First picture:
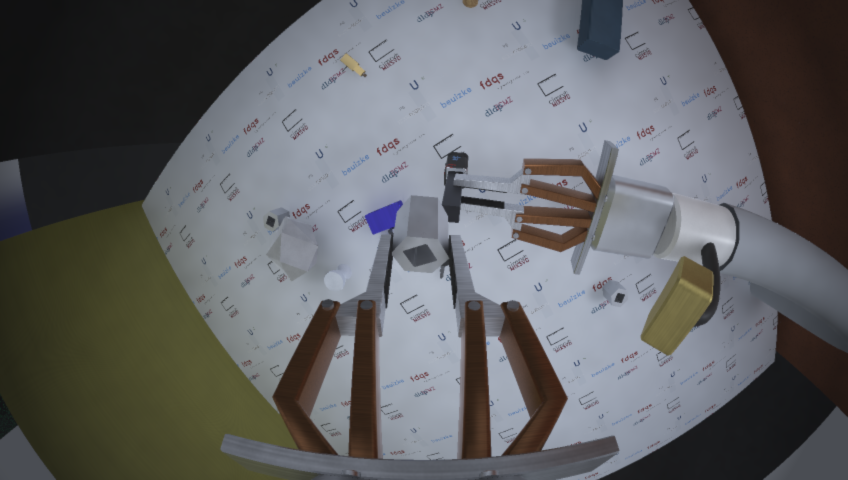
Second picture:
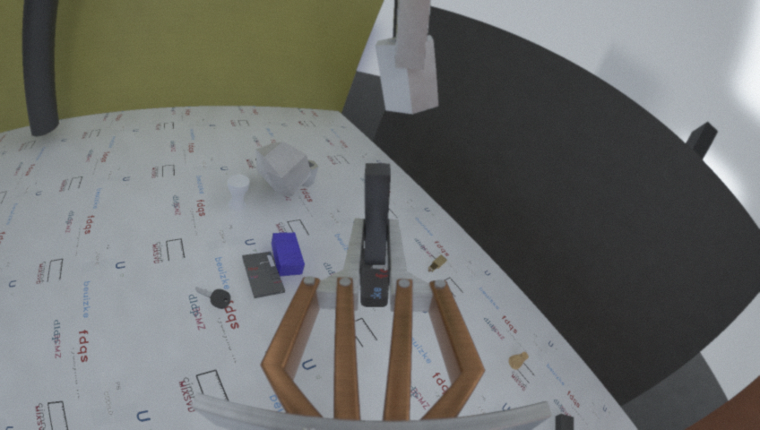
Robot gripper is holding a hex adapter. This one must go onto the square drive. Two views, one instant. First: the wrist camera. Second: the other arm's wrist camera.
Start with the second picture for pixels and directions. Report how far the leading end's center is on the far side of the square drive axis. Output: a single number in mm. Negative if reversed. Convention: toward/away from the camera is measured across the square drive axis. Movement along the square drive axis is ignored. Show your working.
The second picture: leading end at [411, 102], square drive at [377, 168]
The first picture: leading end at [422, 213], square drive at [450, 214]
Let g be the gap along the axis, d the offset away from the second picture's camera, and s the offset to the right in the second picture
s ≈ 15.0 mm
In the second picture it looks 33.8 mm out along the axis: 0.88 g + 0.47 d - 0.03 s = 33.8
In the first picture it looks -15.5 mm across the axis (right is positive): -1.0 d - 0.01 s = -15.5
Solving: g = 30.7 mm, d = 15.4 mm
So: 15.4
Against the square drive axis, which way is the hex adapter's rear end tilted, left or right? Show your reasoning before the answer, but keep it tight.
Leading end at [411, 102]
10 mm back along its center line: [409, 84]
If it were straight, that would be at [413, 83]
The difference has a component of 3.6 px left
At about 2.08 px/mm, that's 3.6 / 2.08 = 1.7 mm
Its rear end leans asin(1.7 / 10) = 10° that way, so its leading end points right
So: Left
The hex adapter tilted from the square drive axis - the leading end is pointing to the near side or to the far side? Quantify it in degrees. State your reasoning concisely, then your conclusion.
If it were straight, the hex adapter would be seen about 76° from end-on
It's seen about 68° from end-on
Its rear end leans 76 - 68 = 8° to the near side, so its leading end points to the far side
So: Far side, 8°
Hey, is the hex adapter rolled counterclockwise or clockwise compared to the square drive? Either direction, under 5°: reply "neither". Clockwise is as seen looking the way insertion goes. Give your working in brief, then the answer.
Across its leading end, its midline runs from [387, 110] to [434, 96]
Matched to the square drive, that would run from [384, 106] to [438, 99]
So it's rolled about 25° counterclockwise
So: Counterclockwise
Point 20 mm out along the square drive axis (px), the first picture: [447, 229]
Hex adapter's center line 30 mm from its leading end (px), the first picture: [420, 252]
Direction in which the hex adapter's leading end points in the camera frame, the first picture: [0.03, -0.70, 0.71]
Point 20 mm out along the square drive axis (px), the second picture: [378, 131]
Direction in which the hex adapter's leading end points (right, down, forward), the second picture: [0.15, 0.71, 0.68]
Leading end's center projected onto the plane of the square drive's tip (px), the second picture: [407, 157]
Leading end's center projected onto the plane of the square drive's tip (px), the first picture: [429, 190]
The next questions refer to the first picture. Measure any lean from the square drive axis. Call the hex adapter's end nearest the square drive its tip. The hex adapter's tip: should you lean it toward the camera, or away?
away
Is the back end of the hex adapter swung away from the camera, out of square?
Yes
